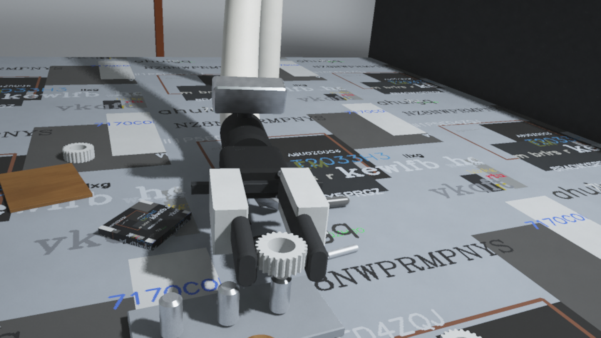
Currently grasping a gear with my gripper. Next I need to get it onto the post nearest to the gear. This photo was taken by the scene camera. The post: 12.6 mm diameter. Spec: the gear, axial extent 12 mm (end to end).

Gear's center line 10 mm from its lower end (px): (281, 247)
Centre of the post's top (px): (281, 275)
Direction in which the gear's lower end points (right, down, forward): [-0.08, 0.92, 0.39]
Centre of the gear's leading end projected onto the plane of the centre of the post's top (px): (279, 277)
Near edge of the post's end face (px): (281, 279)
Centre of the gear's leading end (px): (280, 262)

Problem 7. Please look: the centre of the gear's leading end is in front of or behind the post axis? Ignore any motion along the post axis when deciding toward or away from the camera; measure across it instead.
In front

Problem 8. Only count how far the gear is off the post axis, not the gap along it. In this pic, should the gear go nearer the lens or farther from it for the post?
Farther
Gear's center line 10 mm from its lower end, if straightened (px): (281, 247)
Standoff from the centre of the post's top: 11.2 mm
